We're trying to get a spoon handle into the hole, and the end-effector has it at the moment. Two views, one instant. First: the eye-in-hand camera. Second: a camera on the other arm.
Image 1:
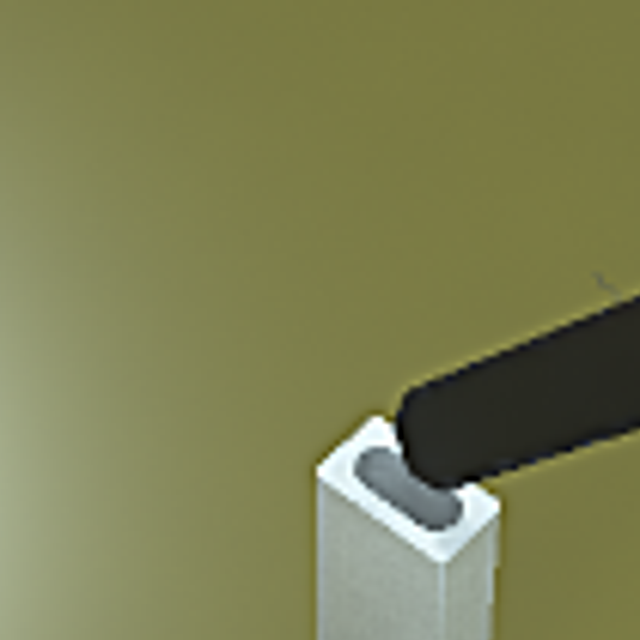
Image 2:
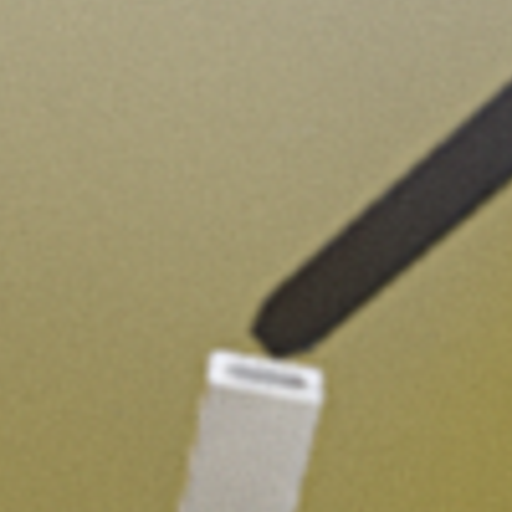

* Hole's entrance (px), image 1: (408, 488)
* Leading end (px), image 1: (409, 447)
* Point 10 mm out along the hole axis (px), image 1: (410, 413)
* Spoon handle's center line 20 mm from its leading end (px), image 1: (523, 405)
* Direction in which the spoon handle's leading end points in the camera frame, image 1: [-0.47, 0.16, 0.87]
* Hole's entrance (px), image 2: (266, 376)
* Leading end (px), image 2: (262, 345)
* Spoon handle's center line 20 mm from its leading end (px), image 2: (392, 234)
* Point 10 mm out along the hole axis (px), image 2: (283, 299)
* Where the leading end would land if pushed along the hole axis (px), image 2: (257, 369)
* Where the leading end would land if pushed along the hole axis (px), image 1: (408, 470)
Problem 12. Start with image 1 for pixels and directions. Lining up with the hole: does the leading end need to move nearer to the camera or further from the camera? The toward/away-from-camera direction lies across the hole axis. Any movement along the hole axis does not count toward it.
Nearer
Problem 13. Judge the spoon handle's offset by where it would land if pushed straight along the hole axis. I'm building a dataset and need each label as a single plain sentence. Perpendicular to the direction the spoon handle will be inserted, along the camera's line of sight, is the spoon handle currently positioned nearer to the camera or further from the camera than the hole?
It is positioned further from the camera.
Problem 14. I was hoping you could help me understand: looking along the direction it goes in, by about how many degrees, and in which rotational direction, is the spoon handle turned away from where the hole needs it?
22.7° clockwise
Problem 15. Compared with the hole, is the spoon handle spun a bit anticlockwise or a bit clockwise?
clockwise
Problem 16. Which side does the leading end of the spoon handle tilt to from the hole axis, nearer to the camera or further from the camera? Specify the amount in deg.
24.4 degrees further
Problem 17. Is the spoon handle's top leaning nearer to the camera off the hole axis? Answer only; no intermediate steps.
Yes
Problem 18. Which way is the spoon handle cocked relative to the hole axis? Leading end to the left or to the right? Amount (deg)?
22.9 degrees left
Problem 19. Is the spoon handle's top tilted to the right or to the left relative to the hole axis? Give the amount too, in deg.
22.9 degrees right
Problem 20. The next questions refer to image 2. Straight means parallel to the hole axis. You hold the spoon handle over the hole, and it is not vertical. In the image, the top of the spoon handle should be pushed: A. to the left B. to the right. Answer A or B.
A
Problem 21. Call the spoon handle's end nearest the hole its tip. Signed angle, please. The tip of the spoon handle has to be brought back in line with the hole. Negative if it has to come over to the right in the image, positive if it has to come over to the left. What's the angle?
-33.0°
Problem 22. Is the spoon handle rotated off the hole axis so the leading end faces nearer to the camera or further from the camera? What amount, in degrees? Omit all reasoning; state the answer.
0.0 degrees
